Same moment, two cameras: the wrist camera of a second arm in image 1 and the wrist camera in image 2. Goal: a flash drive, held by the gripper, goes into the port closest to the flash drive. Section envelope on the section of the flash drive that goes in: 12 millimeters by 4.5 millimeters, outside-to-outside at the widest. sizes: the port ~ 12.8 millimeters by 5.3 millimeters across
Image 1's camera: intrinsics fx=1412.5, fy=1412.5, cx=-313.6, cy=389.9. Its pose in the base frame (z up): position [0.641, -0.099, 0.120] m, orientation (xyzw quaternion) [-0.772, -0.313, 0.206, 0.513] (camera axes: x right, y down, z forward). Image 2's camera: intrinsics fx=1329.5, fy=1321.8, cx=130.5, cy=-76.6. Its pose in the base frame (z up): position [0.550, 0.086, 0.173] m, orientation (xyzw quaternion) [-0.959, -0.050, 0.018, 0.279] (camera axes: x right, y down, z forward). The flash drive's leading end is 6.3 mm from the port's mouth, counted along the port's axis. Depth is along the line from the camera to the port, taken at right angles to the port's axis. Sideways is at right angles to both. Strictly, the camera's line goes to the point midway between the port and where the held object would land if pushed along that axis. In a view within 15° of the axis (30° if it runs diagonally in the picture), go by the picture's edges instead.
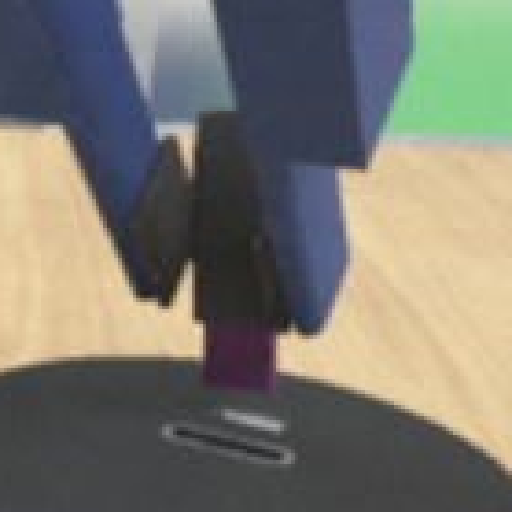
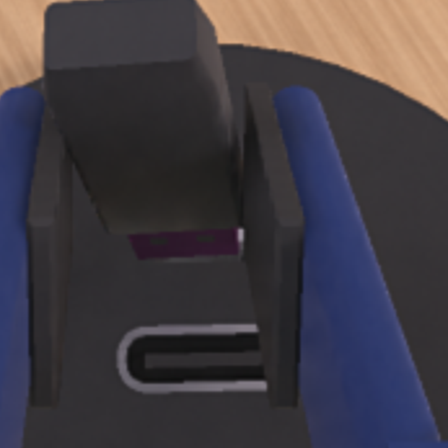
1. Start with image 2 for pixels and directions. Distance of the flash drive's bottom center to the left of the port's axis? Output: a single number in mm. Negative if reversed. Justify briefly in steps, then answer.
Bottom at [188, 239], port at [205, 240]
Gap along the axis ≈ 6.3 mm
Pushed straight in, it lands at [186, 256]
Its miss has a component of 17.1 px to the left
Scale that way ≈ 8.3 px/mm
Offset = 17.1 / 8.3 = 2.1 mm
Final answer: 2.1

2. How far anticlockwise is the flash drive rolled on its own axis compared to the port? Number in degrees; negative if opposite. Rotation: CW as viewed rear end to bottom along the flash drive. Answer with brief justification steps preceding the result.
Across its bottom, its midline runs from [137, 242] to [239, 236]
Matched to the port, that would run from [137, 243] to [239, 235]
So it's rolled about 1° clockwise
Final answer: -1

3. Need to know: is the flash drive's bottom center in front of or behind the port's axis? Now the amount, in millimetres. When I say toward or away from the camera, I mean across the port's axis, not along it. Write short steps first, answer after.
Image 2: bottom at [188, 239], port at [205, 240]
Image 1: bottom at [239, 386], port at [250, 418]
Let g be the gap along the axis, d the offset away from image 2's camera, and s the offset to the right in image 2
s ≈ -2.1 mm
In image 2 it looks -0.1 mm out along the axis: 0.33 g + 0.94 d + 0.02 s = -0.1
In image 1 it looks 5.3 mm out along the axis: 0.93 g + 0.35 d - 0.14 s = 5.3
Solving: g = 6.2 mm, d = -2.2 mm
Final answer: In front, 2.2 mm

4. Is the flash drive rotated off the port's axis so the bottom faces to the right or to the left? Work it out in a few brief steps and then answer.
Bottom at [188, 239]
30 mm back along its center line: [151, 127]
If it were straight, that would be at [197, 136]
The difference has a component of 47.0 px to the left
At about 10.24 px/mm, that's 47.0 / 10.24 = 4.6 mm
Its rear end leans asin(4.6 / 30) = 9° that way, so its bottom points to the right
Final answer: Right

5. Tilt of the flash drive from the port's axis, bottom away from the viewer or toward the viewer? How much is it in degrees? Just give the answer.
Toward, 1°

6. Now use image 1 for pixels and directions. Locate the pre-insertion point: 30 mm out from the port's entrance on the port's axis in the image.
[278, 259]

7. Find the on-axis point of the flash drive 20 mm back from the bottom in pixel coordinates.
[241, 277]

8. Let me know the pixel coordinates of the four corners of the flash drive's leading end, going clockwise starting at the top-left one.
[201, 386], [210, 379], [278, 386], [270, 393]

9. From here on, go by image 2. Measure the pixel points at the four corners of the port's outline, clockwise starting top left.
[152, 221], [256, 218], [259, 260], [153, 263]

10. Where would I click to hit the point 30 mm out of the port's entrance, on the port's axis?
[217, 143]

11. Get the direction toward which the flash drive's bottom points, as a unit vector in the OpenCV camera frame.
[0.16, 0.56, 0.81]

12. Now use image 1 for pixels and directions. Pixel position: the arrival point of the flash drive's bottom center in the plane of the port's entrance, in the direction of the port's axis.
[234, 418]

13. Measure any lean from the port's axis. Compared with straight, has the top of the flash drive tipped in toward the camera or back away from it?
It has tipped 4 degrees back away from the camera.

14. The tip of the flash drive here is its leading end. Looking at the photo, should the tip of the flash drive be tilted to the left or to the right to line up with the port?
To the left.

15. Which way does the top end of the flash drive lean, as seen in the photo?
Left
